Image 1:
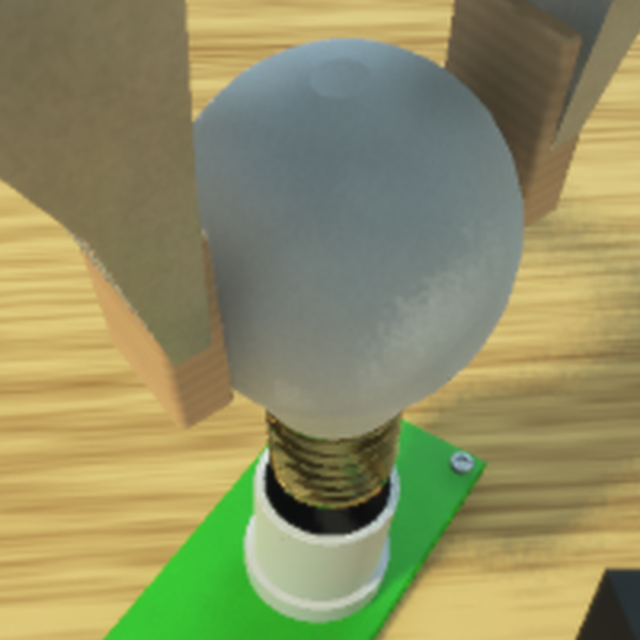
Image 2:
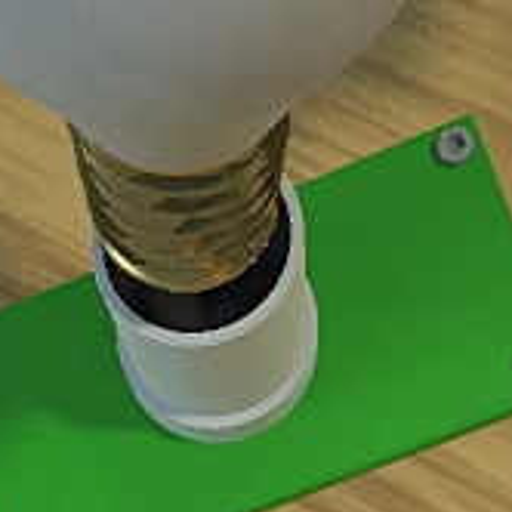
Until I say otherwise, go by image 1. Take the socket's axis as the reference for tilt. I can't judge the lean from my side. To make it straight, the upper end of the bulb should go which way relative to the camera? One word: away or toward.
away
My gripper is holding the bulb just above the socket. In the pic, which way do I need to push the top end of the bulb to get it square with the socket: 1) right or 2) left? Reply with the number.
1
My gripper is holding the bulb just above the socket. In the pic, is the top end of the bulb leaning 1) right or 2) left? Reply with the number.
2
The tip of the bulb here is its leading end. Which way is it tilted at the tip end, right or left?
right
